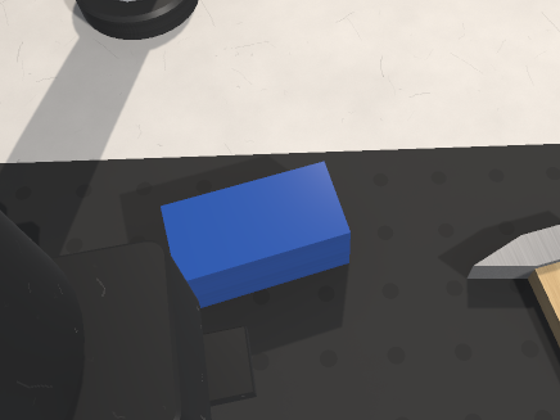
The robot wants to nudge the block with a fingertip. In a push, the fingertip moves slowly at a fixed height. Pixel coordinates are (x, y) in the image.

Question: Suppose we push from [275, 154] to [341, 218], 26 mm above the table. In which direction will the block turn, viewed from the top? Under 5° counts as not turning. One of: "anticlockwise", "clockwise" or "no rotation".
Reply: clockwise
